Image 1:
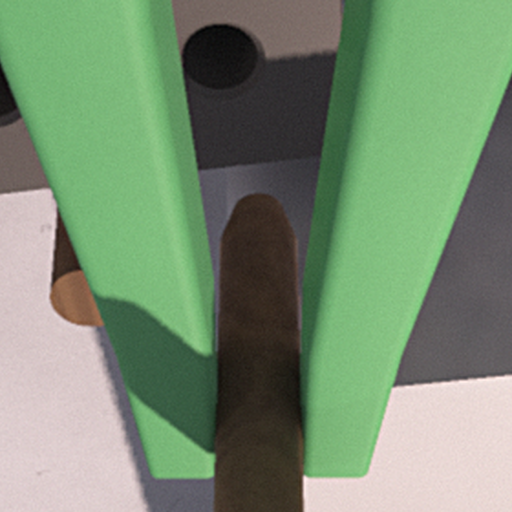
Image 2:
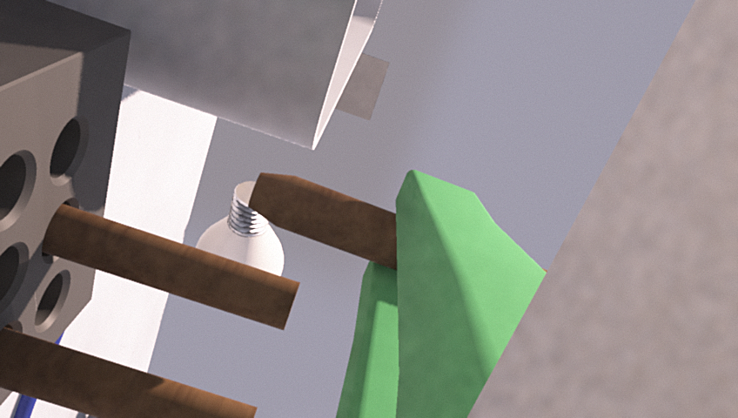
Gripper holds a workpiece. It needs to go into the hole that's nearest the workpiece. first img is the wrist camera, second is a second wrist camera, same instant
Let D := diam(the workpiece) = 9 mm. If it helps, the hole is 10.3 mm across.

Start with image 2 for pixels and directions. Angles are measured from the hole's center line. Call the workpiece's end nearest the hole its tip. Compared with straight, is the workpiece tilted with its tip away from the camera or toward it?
It's tilted with its tip toward the camera.
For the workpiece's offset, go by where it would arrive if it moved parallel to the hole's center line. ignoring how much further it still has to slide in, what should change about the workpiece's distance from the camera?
make it farther
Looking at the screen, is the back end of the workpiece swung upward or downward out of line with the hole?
downward
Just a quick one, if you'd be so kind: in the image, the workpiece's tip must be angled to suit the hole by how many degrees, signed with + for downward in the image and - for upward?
+1.6°
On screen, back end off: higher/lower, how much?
Lower, 1.6°
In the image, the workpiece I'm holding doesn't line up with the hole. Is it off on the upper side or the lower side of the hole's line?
upper
